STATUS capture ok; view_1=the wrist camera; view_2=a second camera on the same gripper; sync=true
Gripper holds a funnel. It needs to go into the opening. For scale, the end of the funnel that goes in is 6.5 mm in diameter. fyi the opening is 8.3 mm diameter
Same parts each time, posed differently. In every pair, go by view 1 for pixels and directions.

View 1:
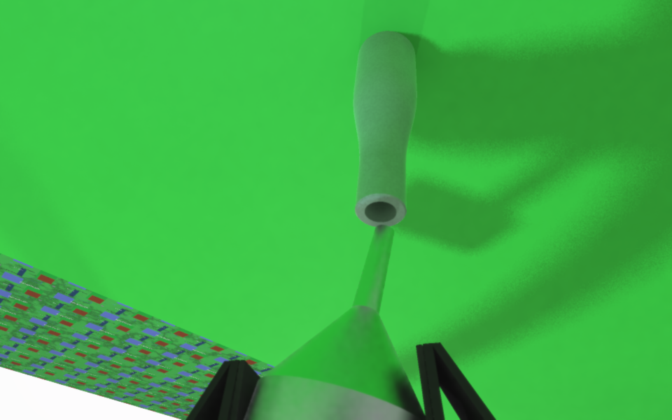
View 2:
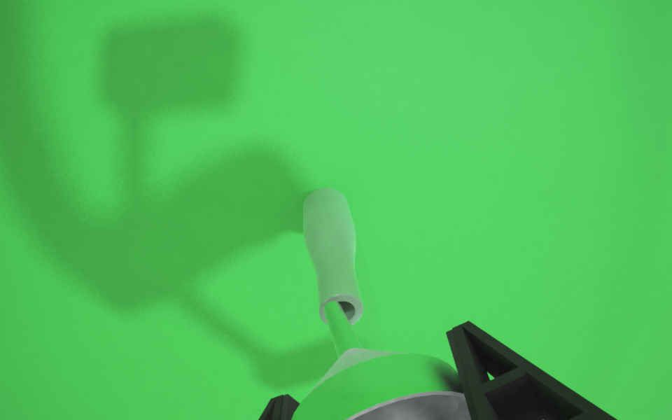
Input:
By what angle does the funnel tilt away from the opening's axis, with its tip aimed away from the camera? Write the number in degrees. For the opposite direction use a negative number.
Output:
-3.1
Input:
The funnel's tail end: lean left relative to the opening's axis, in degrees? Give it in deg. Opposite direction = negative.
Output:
9.6
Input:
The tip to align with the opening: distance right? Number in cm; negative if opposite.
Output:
-0.12
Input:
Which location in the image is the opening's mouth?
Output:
[380, 212]
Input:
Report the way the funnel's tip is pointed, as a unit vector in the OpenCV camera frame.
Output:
[0.26, -0.78, 0.57]

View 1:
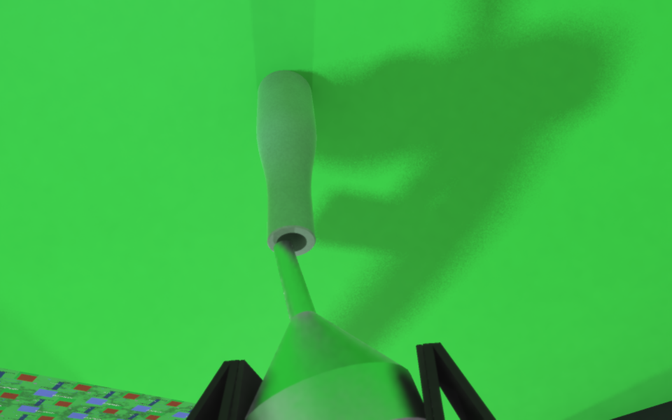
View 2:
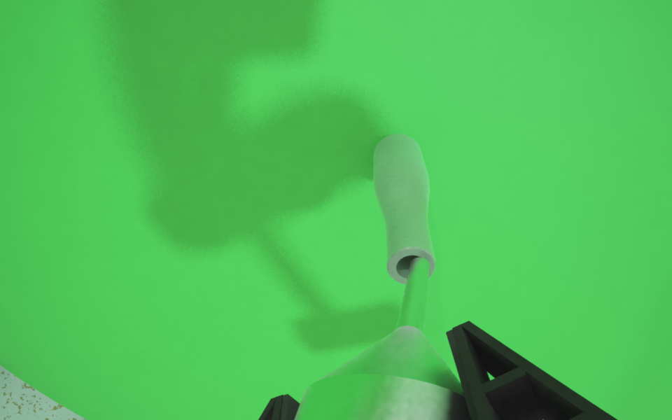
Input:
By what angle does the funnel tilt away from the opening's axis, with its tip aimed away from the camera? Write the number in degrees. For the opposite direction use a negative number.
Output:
2.3
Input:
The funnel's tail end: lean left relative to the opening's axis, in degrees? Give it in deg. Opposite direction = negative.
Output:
-11.0
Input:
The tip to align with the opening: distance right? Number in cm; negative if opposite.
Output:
0.25
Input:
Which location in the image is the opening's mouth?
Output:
[291, 242]
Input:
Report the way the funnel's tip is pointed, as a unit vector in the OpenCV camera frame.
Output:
[-0.30, -0.68, 0.67]

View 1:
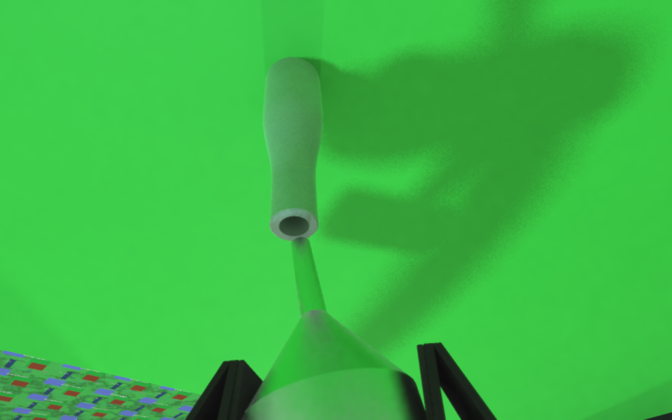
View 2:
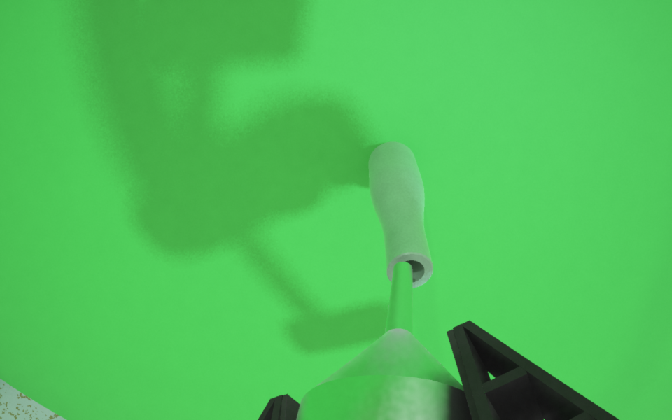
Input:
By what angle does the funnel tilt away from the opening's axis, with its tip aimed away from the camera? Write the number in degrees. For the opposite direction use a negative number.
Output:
1.8
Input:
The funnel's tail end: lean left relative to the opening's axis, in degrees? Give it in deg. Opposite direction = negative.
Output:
-7.0
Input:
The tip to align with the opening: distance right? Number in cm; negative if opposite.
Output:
-0.16
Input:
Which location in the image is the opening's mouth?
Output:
[294, 226]
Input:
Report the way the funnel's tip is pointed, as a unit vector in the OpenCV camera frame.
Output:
[-0.20, -0.70, 0.69]

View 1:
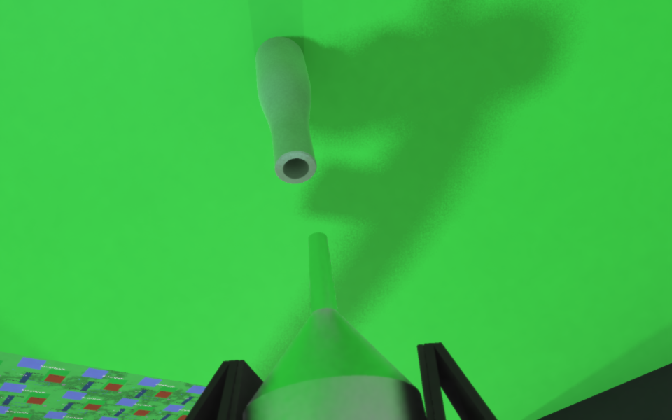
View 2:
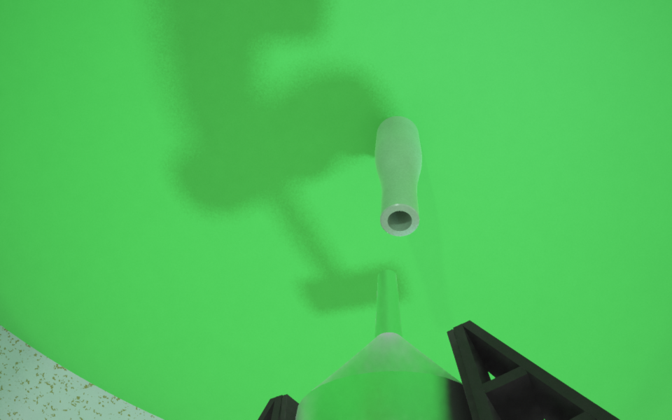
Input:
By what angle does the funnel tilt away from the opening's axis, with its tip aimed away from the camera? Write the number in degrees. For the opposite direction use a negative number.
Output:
-1.8
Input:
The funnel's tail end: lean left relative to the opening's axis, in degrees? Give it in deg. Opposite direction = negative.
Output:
3.5
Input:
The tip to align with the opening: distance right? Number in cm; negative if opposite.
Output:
-0.30
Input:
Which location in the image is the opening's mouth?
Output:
[296, 168]
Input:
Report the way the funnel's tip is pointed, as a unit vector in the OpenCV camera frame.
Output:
[-0.10, -0.73, 0.67]

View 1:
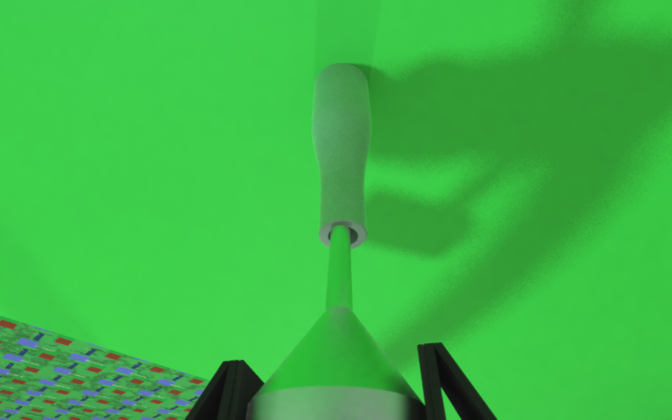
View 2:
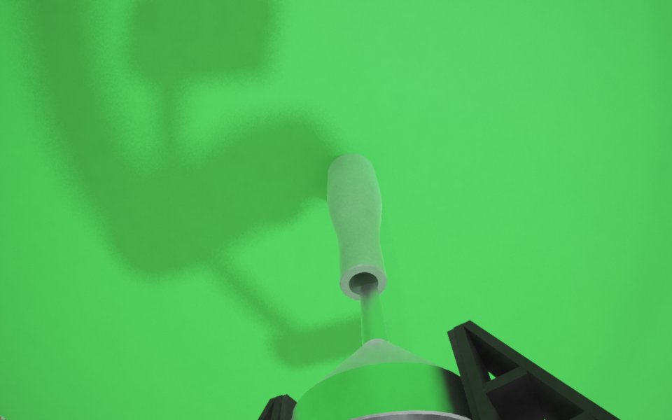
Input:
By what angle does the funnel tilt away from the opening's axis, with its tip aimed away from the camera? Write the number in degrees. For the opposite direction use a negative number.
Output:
-4.4
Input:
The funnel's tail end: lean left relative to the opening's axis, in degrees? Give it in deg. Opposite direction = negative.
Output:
1.2
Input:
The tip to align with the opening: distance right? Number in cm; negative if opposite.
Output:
0.07
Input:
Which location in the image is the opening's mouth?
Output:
[343, 236]
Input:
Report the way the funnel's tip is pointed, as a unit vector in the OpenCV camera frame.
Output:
[0.02, -0.79, 0.62]
